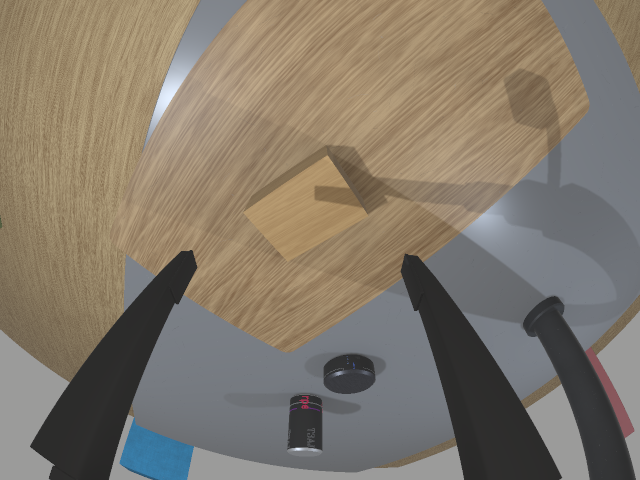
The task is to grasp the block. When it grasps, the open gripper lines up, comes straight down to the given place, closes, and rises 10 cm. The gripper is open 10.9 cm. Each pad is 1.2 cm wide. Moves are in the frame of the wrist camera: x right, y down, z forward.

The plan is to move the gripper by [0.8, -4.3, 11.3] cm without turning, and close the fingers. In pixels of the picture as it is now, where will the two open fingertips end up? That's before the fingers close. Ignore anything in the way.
[256, 204] and [373, 206]

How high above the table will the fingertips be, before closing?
1.6 cm

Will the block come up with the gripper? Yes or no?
No

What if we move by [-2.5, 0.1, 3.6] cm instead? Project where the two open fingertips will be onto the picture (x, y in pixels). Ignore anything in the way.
[186, 256] and [348, 260]

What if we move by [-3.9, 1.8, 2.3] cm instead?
[160, 281] and [326, 289]

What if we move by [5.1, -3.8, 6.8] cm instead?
[299, 201] and [437, 206]

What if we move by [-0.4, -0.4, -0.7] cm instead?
[181, 250] and [398, 254]
